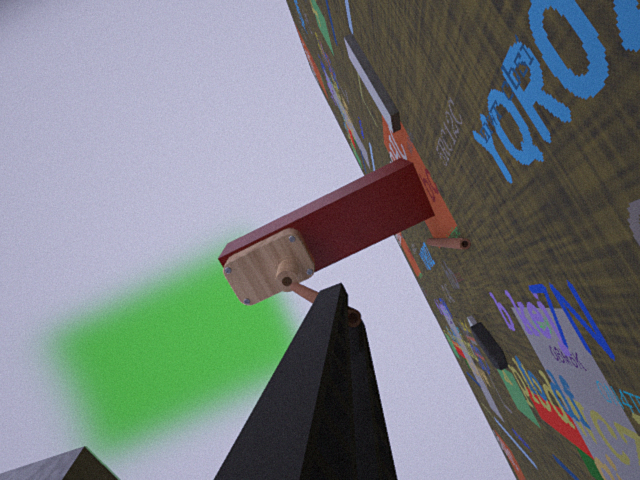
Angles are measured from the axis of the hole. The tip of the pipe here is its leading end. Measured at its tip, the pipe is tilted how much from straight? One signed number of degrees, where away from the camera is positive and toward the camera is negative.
+19°
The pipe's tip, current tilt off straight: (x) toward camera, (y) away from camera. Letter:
y
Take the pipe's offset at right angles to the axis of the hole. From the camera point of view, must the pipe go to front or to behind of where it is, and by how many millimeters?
To front, 1.7 mm
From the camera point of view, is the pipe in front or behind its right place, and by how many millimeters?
Behind, 1.7 mm
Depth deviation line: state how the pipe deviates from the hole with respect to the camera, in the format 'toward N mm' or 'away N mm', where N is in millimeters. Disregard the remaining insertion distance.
away 1.7 mm
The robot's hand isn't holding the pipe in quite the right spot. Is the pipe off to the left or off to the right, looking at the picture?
It's off to the right.
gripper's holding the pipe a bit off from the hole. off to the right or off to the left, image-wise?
to the right
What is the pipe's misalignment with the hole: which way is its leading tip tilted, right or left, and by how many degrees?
Left, 9 degrees
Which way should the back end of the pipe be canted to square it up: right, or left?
It should be canted left.
